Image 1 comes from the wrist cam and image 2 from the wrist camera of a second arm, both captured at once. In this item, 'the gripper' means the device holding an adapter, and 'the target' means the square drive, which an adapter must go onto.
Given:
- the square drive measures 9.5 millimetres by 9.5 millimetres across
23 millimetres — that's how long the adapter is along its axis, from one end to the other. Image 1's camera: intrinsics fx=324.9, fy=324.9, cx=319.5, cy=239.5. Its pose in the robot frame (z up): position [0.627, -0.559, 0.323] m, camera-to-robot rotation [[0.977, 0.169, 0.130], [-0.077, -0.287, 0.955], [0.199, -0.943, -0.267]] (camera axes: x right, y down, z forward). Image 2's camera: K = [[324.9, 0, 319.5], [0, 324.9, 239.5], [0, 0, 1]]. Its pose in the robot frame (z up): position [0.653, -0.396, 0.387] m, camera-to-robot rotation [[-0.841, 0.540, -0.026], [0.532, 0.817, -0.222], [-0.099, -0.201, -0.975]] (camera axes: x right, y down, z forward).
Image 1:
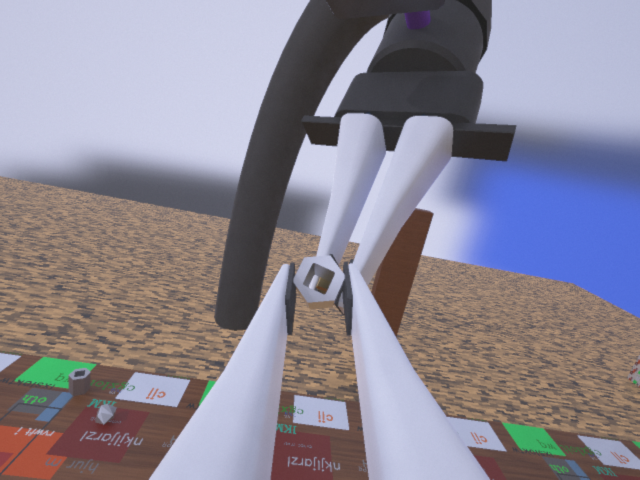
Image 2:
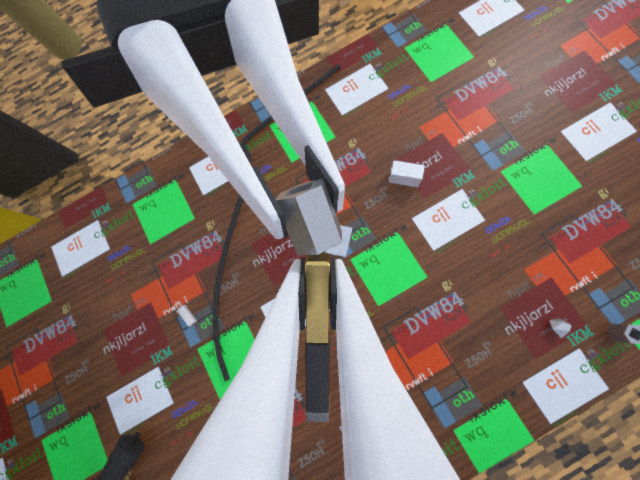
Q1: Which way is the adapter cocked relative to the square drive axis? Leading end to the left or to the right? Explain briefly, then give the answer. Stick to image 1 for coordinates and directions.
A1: Leading end at [319, 288]
20 mm back along its center line: [319, 279]
If it were straight, that would be at [303, 273]
The difference has a component of 14.4 px to the right
At about 2.35 px/mm, that's 14.4 / 2.35 = 6.1 mm
Its tail end leans asin(6.1 / 20) = 18° that way, so its leading end points to the left
Final answer: left
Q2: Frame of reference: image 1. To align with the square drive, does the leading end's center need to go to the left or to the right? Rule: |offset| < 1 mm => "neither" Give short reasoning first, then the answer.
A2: Leading end at [319, 288], square drive at [327, 280]
Gap along the axis ≈ 3.4 mm
Pushed straight on, it lands at [321, 290]
Its miss has a component of 5.7 px to the left
Scale that way ≈ 2.04 px/mm
Offset = 5.7 / 2.04 = 2.8 mm
Final answer: right
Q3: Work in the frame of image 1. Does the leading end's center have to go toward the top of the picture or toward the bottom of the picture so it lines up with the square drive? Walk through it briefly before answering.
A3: Leading end at [319, 288], square drive at [327, 280]
Gap along the axis ≈ 3.4 mm
Pushed straight on, it lands at [321, 290]
Its miss has a component of 9.2 px toward the bottom of the picture
Scale that way ≈ 2.04 px/mm
Offset = 9.2 / 2.04 = 4.5 mm
Final answer: up
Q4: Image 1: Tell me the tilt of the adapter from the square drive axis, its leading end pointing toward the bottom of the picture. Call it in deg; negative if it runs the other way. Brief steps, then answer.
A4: Leading end at [319, 288]
20 mm back along its center line: [319, 279]
If it were straight, that would be at [303, 273]
The difference has a component of 6.7 px toward the bottom of the picture
At about 2.35 px/mm, that's 6.7 / 2.35 = 2.9 mm
Its tail end leans asin(2.9 / 20) = 8° that way, so its leading end points toward the top of the picture
Final answer: -8
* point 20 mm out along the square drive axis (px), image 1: [313, 265]
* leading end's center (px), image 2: [320, 243]
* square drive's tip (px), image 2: [317, 257]
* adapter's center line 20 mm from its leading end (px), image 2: [302, 196]
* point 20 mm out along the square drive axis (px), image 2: [317, 206]
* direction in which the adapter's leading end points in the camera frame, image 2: [0.34, 0.87, 0.35]
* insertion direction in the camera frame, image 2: [0.00, 0.92, 0.39]
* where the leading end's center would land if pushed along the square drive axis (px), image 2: [320, 251]
